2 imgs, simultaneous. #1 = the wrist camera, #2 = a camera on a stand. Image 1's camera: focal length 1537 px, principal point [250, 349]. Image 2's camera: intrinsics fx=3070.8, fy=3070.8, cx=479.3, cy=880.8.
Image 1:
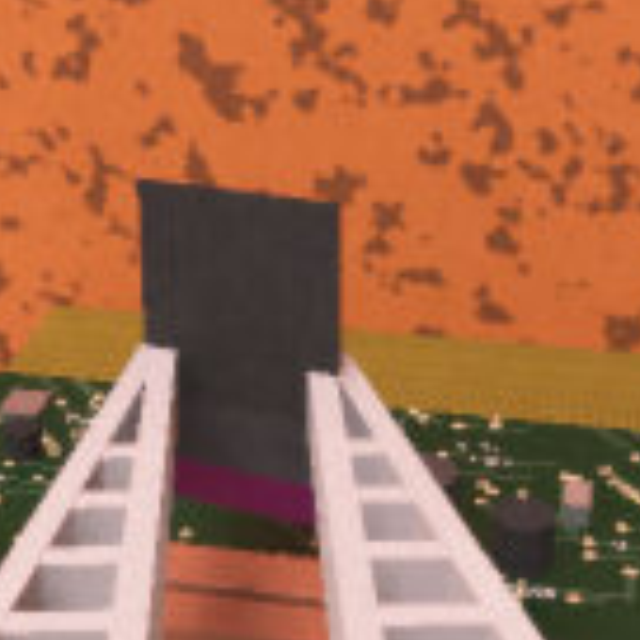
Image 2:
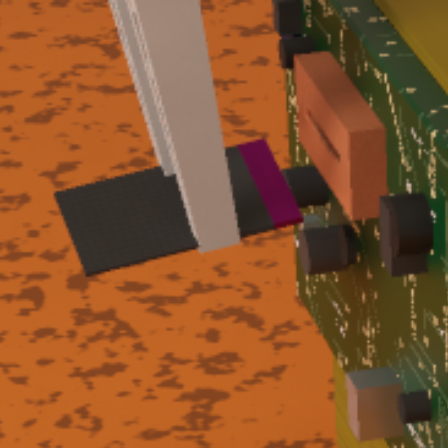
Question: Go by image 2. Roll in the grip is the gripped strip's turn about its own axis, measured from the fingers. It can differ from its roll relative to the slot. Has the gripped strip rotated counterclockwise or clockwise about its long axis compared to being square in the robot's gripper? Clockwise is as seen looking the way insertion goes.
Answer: Clockwise
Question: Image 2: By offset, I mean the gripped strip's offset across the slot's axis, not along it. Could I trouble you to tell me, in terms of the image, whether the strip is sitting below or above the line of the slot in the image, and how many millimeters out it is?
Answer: Below, 5.0 mm
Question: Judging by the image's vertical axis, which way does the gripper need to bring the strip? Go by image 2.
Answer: Up
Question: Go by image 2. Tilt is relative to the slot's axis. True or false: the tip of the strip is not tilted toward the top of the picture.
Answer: False
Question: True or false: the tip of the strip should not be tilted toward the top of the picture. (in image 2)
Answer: True
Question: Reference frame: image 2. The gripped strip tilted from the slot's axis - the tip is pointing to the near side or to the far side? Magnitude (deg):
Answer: 2° to the near side
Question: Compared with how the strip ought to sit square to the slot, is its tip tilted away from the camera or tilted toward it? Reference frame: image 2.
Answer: Toward it
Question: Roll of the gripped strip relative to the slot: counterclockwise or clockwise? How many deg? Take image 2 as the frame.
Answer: 13° clockwise
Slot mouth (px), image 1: [259, 594]
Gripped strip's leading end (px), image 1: [241, 507]
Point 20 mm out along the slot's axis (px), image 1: [252, 405]
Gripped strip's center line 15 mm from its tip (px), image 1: [239, 355]
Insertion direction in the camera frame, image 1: [0.03, 0.87, 0.48]
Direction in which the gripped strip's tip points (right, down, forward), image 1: [0.01, 0.93, 0.37]
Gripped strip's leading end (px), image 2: [284, 179]
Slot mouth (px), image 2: [322, 136]
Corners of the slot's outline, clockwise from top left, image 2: [305, 106], [339, 157], [340, 167], [305, 116]
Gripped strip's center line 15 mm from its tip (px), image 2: [177, 206]
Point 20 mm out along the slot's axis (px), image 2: [177, 154]
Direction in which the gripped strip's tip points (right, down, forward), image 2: [0.95, -0.28, 0.16]
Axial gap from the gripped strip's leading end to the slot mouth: 6.2 mm
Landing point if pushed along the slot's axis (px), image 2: [328, 173]
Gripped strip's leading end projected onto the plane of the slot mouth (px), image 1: [244, 562]
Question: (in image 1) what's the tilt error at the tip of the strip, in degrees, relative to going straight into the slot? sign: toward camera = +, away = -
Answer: +7°
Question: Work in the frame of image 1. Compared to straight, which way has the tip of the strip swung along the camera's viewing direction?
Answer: Toward the camera
